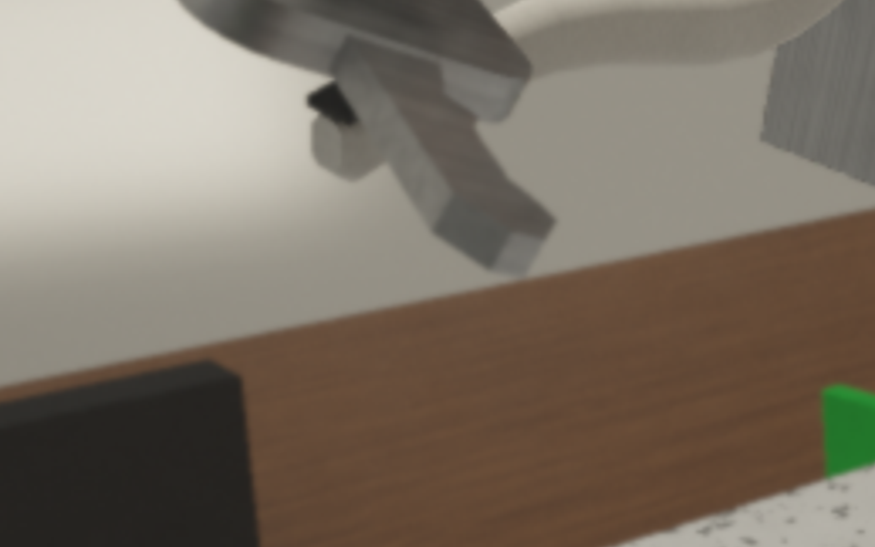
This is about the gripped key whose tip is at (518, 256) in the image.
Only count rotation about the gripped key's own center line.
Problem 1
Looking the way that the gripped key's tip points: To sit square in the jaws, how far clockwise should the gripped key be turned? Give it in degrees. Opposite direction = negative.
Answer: 26
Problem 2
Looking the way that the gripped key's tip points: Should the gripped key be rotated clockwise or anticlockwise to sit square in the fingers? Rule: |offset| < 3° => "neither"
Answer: clockwise
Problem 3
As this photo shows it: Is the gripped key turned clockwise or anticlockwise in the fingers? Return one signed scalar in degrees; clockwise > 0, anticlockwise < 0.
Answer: 26
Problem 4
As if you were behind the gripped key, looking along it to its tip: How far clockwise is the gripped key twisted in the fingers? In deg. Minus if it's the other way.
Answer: -26
